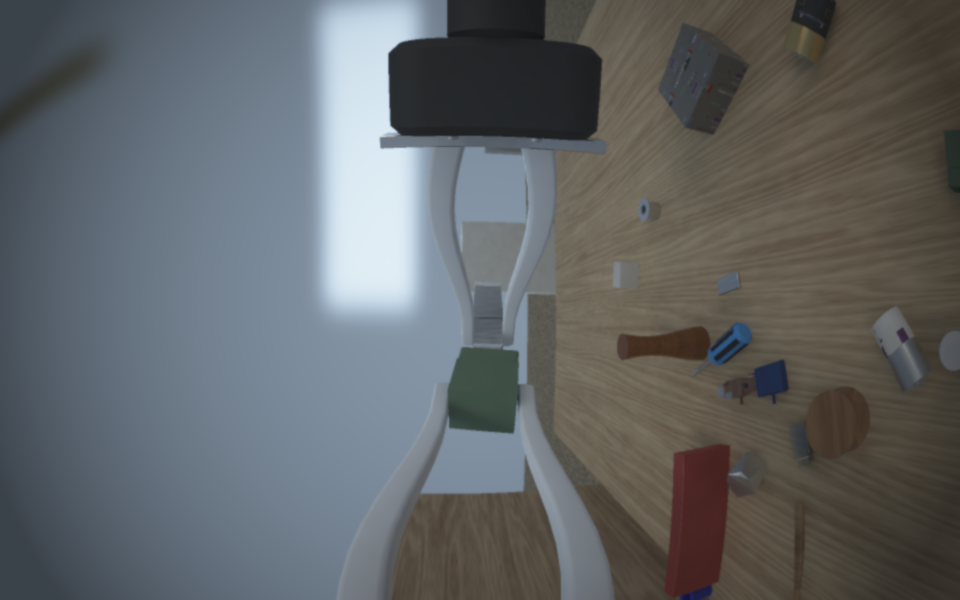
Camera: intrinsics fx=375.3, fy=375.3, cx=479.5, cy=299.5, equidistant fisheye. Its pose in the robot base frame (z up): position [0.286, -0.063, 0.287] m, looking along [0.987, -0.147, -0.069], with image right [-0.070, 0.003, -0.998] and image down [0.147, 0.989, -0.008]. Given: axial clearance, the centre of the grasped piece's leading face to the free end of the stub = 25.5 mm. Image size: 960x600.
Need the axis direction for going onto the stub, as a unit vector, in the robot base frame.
[0.83, -0.55, -0.08]

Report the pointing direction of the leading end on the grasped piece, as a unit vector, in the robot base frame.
[0.83, -0.54, -0.17]

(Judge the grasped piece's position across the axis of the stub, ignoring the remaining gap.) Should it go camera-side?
No.

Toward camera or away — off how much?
8.8 mm toward the camera.

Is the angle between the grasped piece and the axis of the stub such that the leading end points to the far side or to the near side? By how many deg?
0°

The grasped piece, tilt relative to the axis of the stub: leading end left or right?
Right

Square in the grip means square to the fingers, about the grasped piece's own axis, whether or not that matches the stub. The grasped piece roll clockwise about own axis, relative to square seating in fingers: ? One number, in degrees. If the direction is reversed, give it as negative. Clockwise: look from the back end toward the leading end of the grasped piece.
1

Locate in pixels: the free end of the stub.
(487, 352)

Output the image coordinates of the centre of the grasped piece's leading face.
(489, 365)

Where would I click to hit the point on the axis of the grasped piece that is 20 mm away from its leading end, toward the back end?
(485, 392)

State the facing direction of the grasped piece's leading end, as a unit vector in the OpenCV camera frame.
[0.11, -0.41, 0.91]

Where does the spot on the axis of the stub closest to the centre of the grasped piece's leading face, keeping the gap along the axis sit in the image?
(488, 380)

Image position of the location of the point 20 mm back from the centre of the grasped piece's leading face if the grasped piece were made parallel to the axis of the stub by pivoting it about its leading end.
(489, 392)

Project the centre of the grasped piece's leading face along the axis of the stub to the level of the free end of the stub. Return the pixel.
(489, 337)
